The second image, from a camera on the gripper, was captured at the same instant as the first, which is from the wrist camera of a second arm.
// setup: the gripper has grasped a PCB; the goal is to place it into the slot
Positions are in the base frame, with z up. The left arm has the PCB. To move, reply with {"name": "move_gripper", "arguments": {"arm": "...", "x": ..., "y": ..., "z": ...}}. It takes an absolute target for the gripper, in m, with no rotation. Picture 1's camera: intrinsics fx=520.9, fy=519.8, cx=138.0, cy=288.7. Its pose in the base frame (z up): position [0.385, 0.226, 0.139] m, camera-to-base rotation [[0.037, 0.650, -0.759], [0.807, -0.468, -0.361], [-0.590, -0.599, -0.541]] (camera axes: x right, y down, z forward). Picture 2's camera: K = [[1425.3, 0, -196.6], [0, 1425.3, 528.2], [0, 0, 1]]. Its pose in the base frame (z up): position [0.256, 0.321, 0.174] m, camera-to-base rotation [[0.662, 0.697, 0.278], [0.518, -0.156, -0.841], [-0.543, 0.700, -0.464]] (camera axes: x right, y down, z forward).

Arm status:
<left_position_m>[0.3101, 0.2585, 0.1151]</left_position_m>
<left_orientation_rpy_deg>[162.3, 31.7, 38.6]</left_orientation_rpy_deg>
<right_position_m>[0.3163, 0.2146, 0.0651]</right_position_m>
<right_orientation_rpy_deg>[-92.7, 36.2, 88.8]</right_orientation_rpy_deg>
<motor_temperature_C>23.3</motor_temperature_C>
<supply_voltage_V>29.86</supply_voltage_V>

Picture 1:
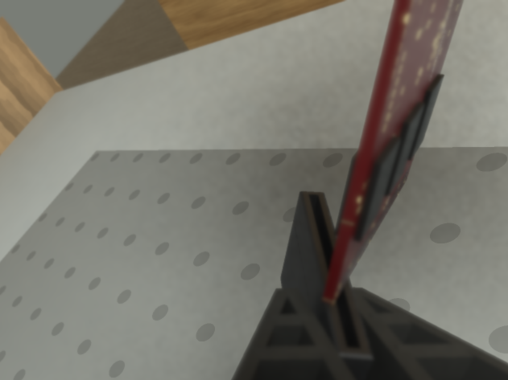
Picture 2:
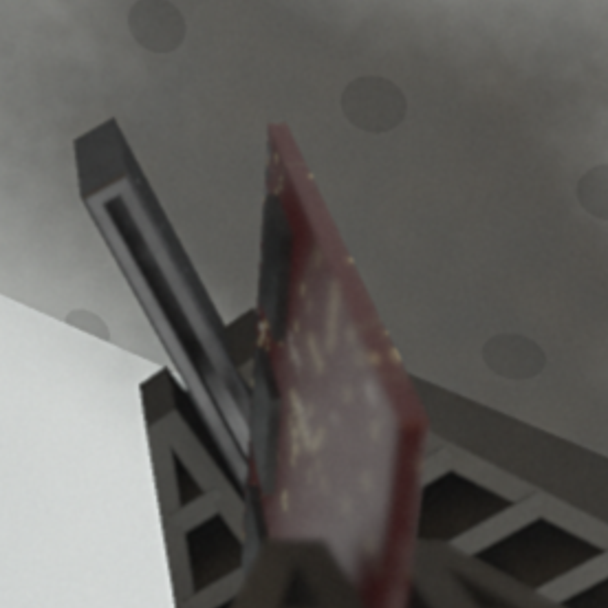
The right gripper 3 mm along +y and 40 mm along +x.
{"name": "move_gripper", "arguments": {"arm": "right", "x": 0.3563, "y": 0.2176, "z": 0.0651}}

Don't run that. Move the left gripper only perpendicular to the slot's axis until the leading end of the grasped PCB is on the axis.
{"name": "move_gripper", "arguments": {"arm": "left", "x": 0.3116, "y": 0.2533, "z": 0.1189}}
